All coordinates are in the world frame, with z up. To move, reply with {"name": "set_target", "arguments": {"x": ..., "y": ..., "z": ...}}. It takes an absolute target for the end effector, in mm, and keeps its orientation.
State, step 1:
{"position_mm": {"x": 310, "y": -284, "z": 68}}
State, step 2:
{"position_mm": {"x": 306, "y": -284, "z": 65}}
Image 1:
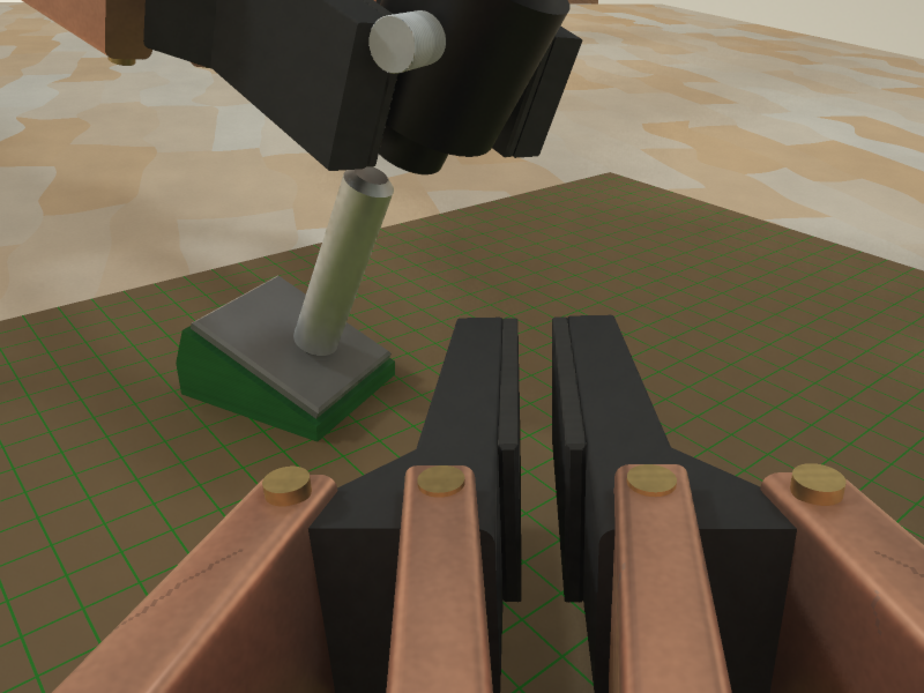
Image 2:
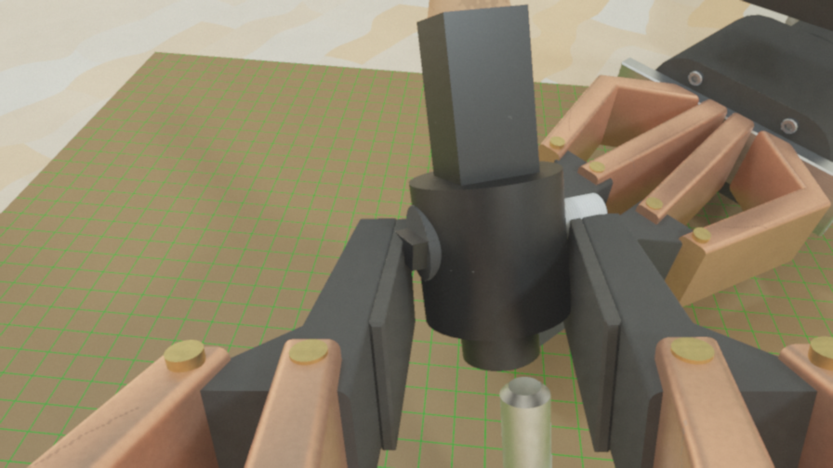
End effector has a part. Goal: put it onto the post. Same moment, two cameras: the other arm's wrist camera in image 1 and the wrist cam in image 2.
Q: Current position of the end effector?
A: {"x": 306, "y": -284, "z": 65}
